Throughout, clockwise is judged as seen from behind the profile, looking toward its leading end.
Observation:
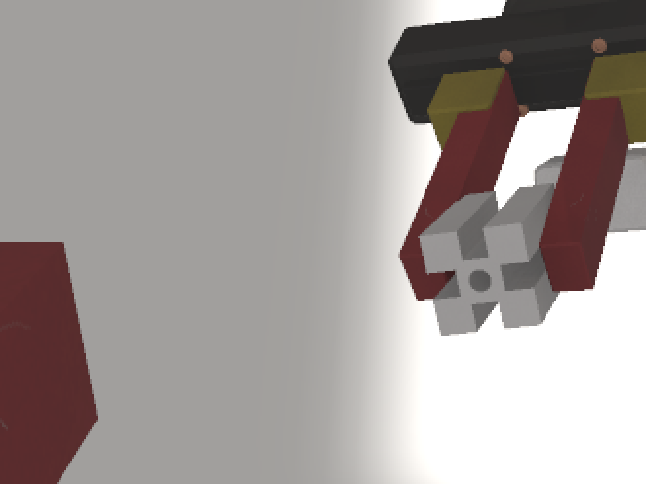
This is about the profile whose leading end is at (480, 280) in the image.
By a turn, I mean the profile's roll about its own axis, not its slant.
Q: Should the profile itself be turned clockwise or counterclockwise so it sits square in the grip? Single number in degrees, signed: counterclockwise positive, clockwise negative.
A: 2
